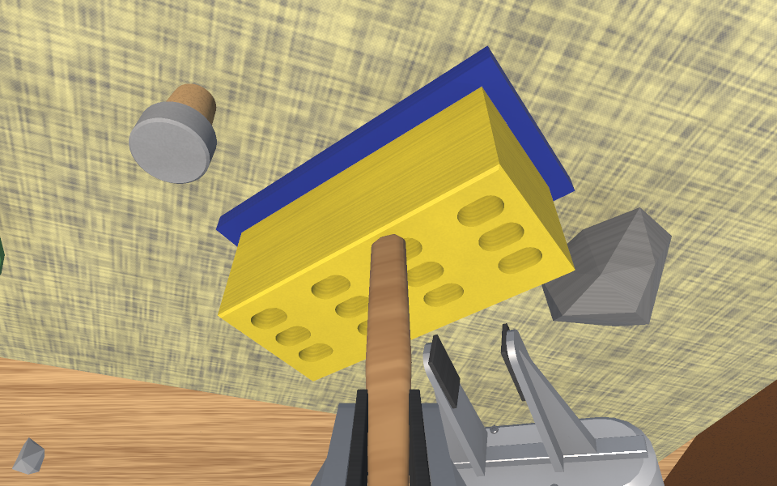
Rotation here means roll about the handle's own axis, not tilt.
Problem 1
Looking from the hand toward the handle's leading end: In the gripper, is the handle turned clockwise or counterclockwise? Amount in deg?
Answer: counterclockwise, 15°
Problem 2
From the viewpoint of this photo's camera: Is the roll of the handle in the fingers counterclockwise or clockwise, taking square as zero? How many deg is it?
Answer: counterclockwise, 15°
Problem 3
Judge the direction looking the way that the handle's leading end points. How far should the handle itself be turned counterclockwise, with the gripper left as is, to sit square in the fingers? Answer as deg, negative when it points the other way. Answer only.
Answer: -15
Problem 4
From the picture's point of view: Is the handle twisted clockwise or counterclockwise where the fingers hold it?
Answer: counterclockwise
